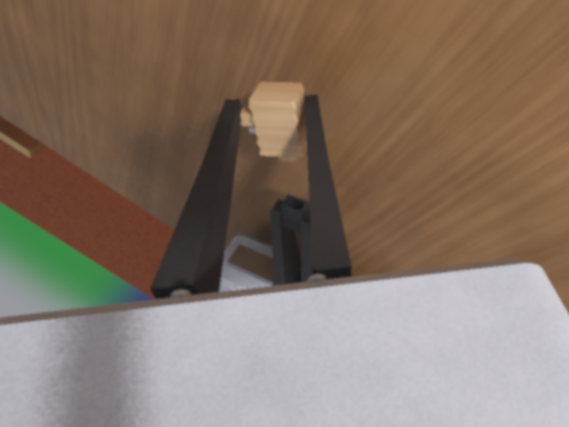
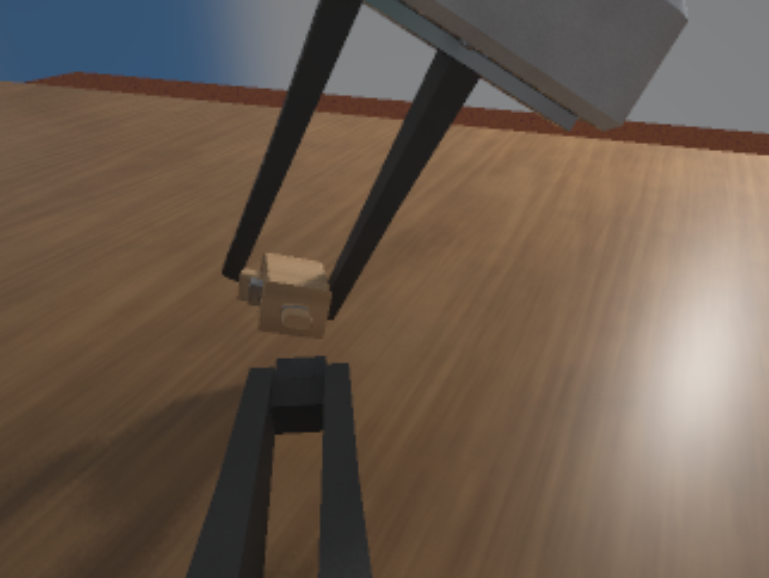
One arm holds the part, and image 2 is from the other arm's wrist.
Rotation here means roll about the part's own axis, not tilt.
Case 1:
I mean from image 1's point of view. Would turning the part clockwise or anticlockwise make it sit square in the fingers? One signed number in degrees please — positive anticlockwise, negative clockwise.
14
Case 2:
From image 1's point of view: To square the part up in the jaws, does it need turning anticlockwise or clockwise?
Anticlockwise
